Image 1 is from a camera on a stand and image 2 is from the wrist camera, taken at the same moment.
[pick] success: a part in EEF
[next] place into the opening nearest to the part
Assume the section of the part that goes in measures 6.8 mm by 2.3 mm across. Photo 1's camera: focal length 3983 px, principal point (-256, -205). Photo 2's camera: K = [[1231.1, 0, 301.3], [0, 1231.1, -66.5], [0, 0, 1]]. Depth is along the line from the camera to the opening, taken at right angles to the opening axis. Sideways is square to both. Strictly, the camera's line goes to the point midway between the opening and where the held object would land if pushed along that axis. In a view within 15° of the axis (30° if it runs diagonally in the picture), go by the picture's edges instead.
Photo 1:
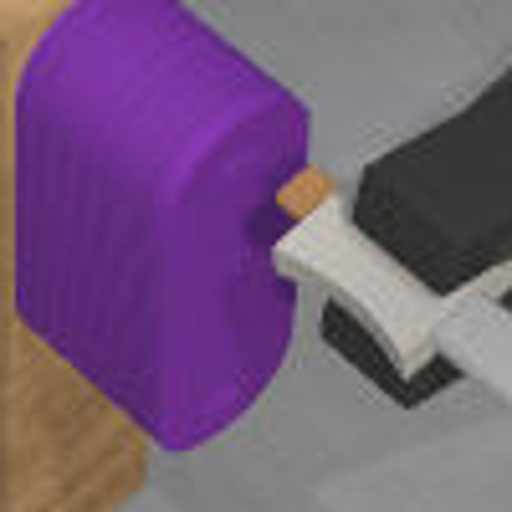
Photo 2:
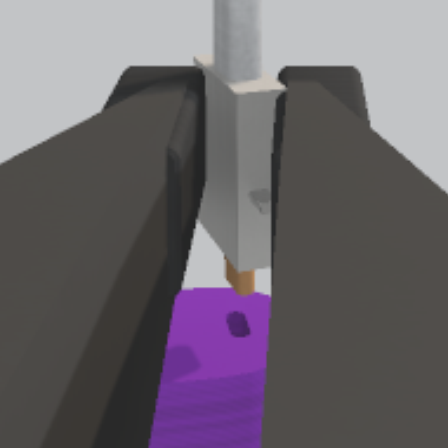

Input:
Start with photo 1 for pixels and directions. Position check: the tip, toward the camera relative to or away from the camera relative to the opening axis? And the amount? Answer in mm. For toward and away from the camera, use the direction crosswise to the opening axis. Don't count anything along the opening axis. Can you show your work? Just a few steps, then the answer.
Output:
Photo 1: tip at (294, 183), opening at (236, 163)
Photo 2: tip at (239, 284), opening at (237, 324)
Let g be the gap along the axis, d the offset away from photo 1's camera, and s the offset downward in photo 1
s ≈ -2.6 mm
In photo 1 it looks 6.8 mm out along the axis: 0.9 g + 0.43 d = 6.8
In photo 2 it looks 0.3 mm across the axis (right is positive): -0.78 d - 0.63 s = 0.3
Solving: g = 6.7 mm, d = 1.7 mm
Answer: Away, 1.7 mm

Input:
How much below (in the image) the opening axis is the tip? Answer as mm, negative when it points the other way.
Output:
-2.6

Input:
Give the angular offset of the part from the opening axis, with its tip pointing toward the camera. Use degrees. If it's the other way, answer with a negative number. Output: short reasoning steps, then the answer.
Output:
Tip at (294, 183)
30 mm back along its center line: (478, 335)
If it were straight, that would be at (478, 335)
The difference has a component of 0.0 px away from the camera
At about 3.17 px/mm, that's 0.0 / 3.17 = 0.0 mm
Its back end leans asin(0.0 / 30) = 0° that way
Answer: 0

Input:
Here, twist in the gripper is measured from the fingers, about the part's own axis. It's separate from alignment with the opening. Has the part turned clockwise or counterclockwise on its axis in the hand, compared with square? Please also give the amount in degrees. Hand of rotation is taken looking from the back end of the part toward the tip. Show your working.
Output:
Across its tip, its midline runs from (274, 200) to (314, 166)
Square in the fingers, that would run from (275, 194) to (313, 172)
So it's rolled about 20° counterclockwise
Answer: Counterclockwise, 20°
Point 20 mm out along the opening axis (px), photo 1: (355, 262)
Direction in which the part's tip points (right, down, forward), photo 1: [-0.63, -0.53, 0.56]
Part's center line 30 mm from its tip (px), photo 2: (237, 46)
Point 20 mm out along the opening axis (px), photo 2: (236, 172)
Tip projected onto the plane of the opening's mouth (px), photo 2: (239, 335)
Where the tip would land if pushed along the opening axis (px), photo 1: (255, 150)
